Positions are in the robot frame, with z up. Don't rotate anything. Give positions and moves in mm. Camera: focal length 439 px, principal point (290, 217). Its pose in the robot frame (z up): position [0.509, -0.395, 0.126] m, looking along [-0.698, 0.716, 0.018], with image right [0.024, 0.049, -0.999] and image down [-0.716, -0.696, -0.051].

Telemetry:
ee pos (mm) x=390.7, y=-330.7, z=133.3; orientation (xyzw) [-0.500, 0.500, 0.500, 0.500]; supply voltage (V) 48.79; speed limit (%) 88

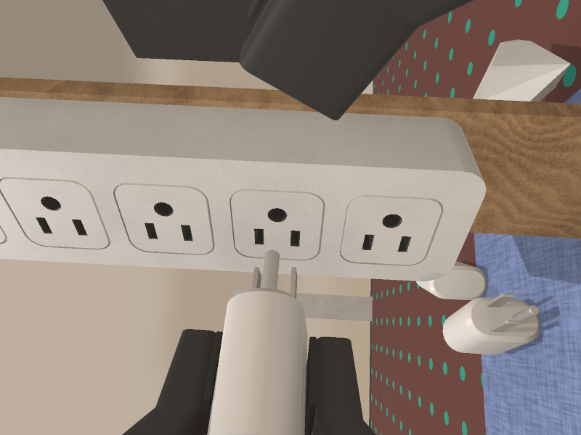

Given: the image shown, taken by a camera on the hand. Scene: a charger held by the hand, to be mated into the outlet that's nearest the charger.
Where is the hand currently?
x=390.7, y=-330.7, z=133.3
